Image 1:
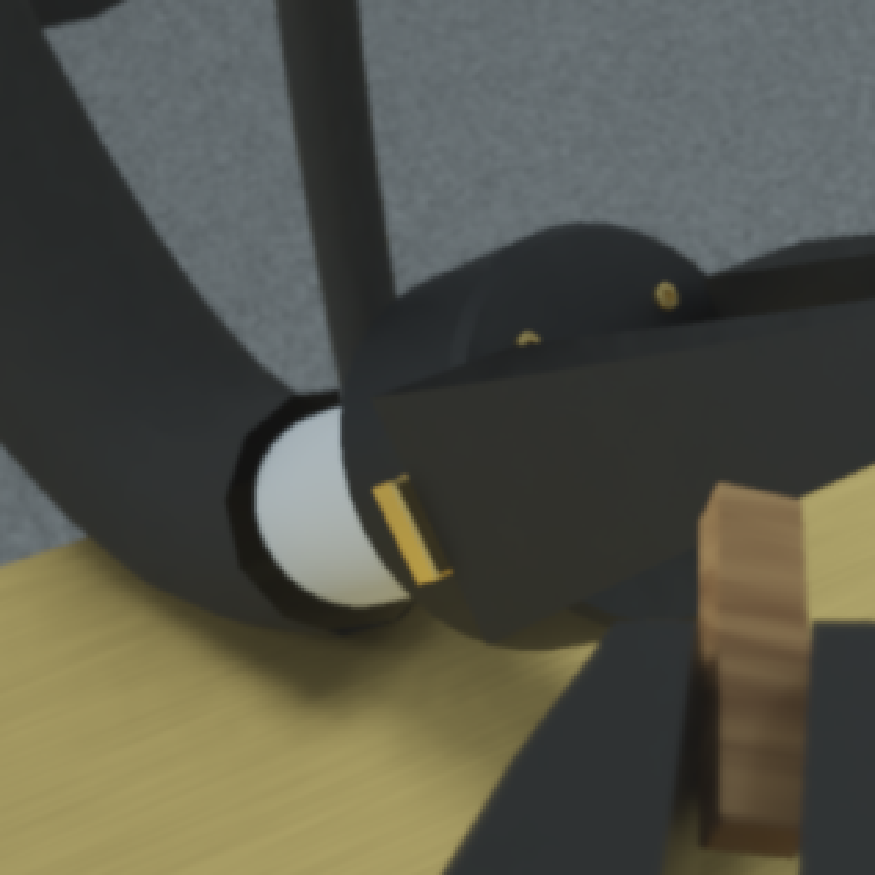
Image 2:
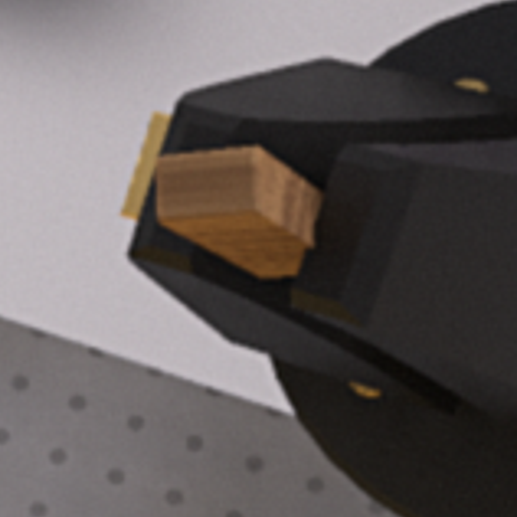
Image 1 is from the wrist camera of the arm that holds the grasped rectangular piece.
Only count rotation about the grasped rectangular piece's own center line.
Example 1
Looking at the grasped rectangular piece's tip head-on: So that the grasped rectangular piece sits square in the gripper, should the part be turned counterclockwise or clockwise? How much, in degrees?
22° clockwise
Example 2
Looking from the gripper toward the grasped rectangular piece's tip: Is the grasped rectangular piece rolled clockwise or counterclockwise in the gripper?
clockwise
